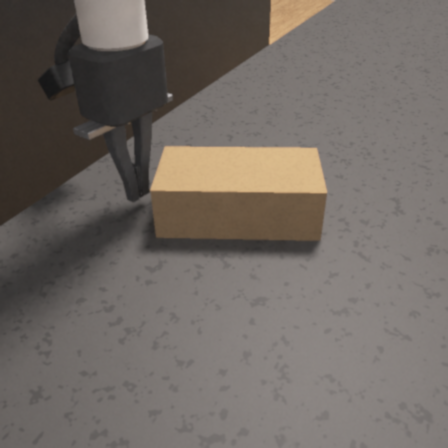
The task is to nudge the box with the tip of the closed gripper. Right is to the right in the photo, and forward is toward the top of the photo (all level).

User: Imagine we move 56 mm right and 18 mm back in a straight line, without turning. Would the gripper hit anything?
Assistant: Yes
